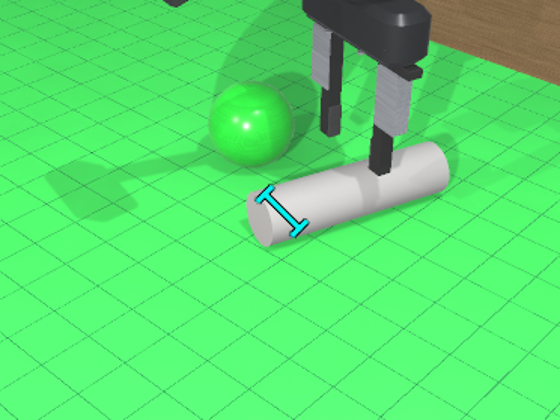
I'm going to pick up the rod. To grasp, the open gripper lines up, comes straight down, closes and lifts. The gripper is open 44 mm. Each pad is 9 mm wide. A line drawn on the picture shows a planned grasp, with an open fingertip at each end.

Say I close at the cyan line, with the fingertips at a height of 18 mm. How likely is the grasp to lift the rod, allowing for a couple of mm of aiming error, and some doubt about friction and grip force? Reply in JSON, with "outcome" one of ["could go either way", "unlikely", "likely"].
{"outcome": "likely"}
